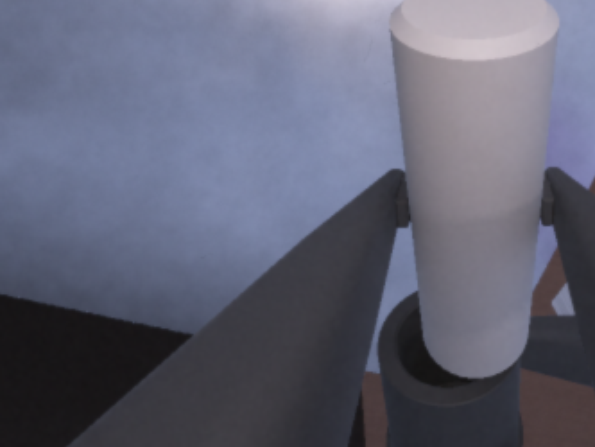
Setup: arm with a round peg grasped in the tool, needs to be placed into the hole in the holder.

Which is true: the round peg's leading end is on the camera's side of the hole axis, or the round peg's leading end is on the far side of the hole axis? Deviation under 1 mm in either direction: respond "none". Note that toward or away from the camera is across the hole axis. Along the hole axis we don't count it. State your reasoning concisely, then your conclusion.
Tip at (475, 329), hole at (449, 335)
Gap along the axis ≈ 6.4 mm
Pushed straight in, it lands at (476, 346)
Its miss has a component of 12.6 px towards the camera
Scale that way ≈ 3.35 px/mm
Offset = 12.6 / 3.35 = 3.8 mm
Final answer: Camera's side

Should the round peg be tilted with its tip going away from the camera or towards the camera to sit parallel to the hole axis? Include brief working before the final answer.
Tip at (475, 329)
50 mm back along its center line: (474, 182)
If it were straight, that would be at (471, 159)
The difference has a component of 21.1 px towards the camera
At about 2.87 px/mm, that's 21.1 / 2.87 = 7.4 mm
Its rear end leans asin(7.4 / 50) = 9° that way, so its tip points away from the camera
Final answer: Towards

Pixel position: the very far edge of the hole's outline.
(448, 294)

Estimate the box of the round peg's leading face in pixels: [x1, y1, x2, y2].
[431, 290, 519, 373]

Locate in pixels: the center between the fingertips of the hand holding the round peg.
(474, 180)

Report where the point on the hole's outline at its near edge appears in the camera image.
(450, 385)

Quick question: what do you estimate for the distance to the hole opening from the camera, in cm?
14.8 cm

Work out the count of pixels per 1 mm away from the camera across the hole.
3.3

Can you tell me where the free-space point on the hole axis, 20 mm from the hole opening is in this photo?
(446, 278)
